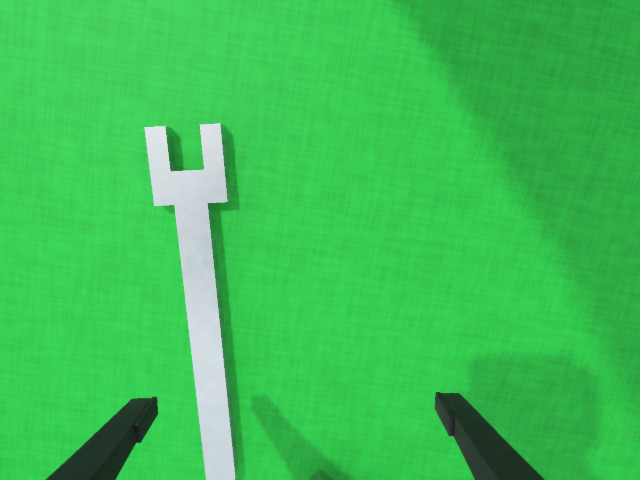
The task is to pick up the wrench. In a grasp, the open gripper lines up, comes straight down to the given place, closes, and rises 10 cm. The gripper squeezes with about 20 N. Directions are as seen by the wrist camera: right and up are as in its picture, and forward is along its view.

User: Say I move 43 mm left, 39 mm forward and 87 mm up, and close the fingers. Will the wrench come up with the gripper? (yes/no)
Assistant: yes

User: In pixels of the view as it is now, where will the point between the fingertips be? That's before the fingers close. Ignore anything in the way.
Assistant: (198, 152)

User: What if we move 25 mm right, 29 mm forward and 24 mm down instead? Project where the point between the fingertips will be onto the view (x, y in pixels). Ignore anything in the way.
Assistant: (366, 434)

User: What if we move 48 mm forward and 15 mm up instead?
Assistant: (303, 323)

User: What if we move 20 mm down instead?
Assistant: (297, 467)

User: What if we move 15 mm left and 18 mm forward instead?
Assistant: (258, 382)

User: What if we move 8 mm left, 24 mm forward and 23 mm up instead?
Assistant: (280, 314)

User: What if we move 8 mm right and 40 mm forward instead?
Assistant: (321, 364)

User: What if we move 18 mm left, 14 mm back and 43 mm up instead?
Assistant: (232, 270)
